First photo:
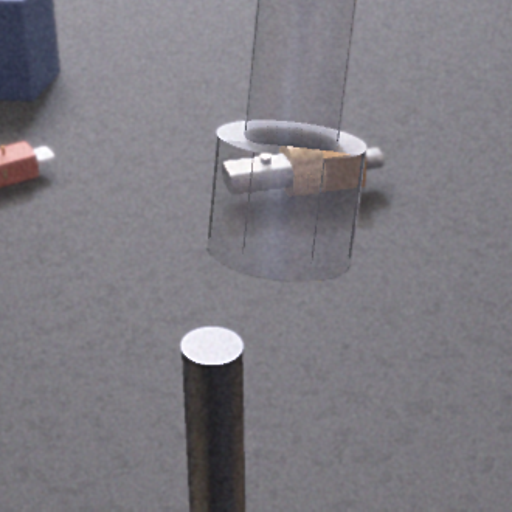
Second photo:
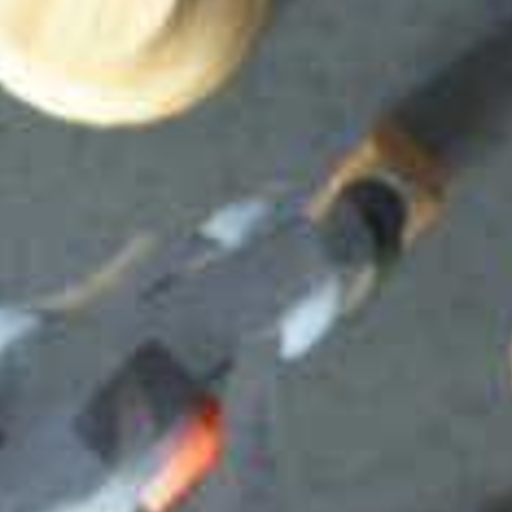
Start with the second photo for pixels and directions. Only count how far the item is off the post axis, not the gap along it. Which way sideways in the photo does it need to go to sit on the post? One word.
right
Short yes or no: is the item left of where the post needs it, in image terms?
Yes
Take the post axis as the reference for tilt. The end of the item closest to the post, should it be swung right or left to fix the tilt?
It should be swung left.
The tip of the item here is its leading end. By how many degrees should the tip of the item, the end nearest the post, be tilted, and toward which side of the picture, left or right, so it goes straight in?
13.0° to the left
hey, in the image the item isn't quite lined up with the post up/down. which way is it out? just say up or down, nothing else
up
